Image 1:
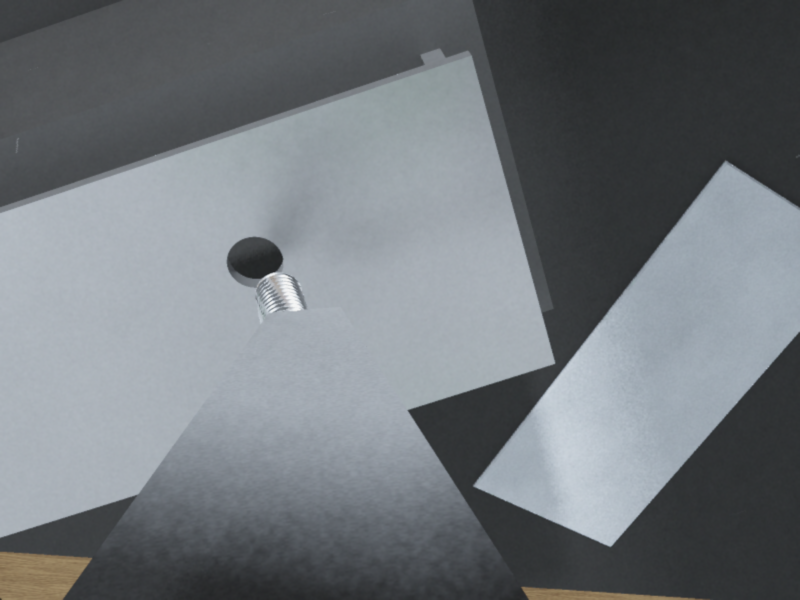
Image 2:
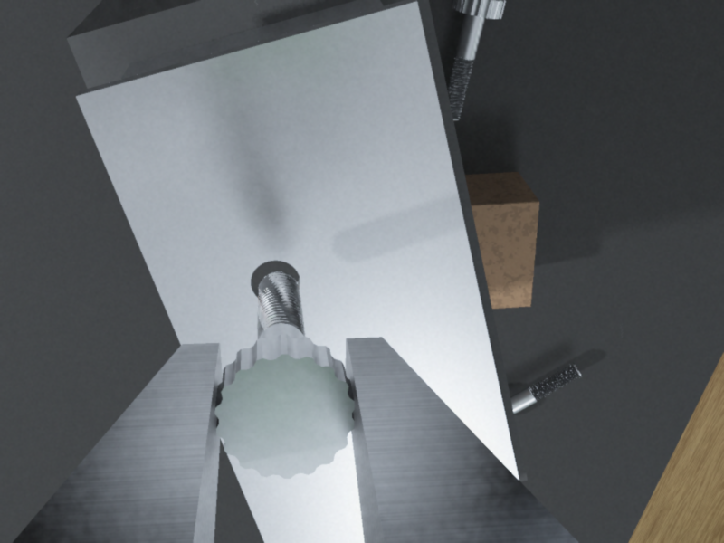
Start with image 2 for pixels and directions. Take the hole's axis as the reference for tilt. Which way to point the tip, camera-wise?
Toward the camera.

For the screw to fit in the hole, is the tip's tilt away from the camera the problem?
Yes

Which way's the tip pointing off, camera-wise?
Away from the camera.

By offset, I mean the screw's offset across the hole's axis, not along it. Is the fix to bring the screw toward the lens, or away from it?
Away from the lens, 3.1 mm.

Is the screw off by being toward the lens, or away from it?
Toward the lens, 3.1 mm.

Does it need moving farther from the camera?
Yes.
